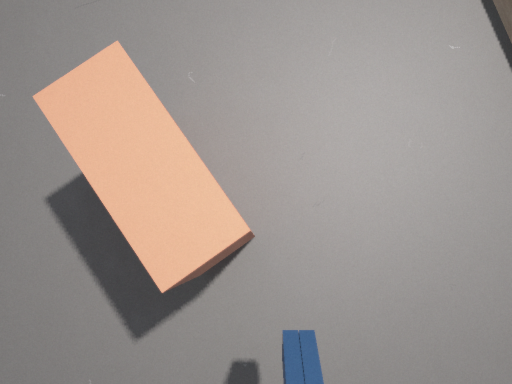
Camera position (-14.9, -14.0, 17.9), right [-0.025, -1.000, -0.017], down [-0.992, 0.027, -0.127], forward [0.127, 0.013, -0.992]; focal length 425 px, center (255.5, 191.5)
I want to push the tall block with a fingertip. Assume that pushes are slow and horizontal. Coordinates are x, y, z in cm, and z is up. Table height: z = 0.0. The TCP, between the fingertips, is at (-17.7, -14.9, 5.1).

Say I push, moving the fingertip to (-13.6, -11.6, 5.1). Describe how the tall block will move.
It slides along with almost no turn.

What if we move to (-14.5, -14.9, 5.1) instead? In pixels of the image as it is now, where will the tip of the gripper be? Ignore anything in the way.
(293, 231)
